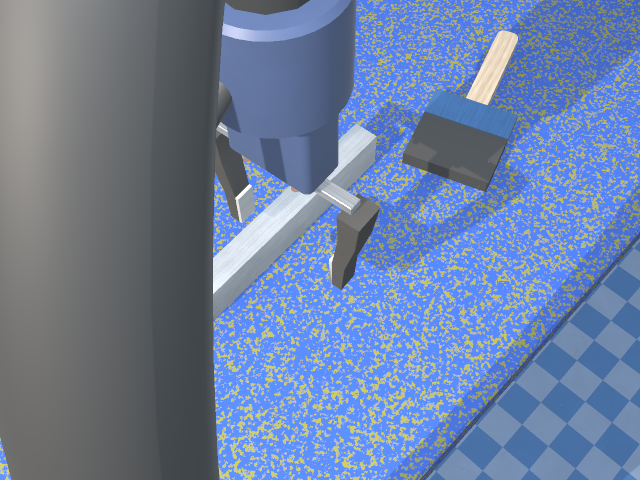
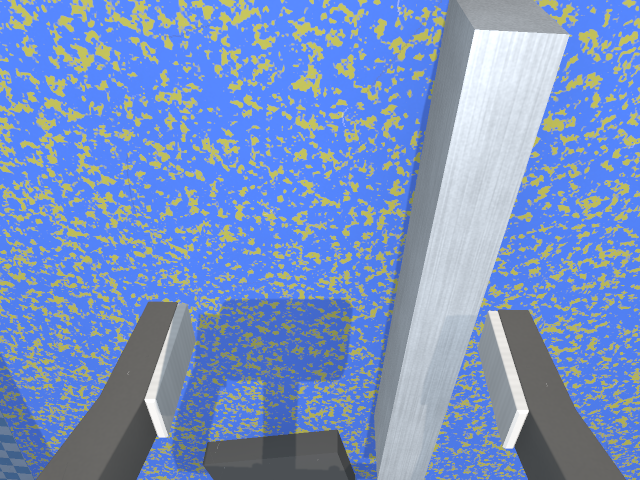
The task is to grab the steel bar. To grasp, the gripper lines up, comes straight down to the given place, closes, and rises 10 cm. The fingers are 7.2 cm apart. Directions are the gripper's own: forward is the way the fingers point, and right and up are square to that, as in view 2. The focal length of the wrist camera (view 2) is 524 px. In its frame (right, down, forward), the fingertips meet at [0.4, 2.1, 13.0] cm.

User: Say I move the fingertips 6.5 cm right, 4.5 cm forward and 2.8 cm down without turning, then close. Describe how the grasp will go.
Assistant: A finger hits the steel bar on the way in.

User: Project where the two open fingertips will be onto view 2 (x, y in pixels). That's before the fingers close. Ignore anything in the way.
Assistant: [420, 286] and [632, 291]

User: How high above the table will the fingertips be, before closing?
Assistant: 1.0 cm
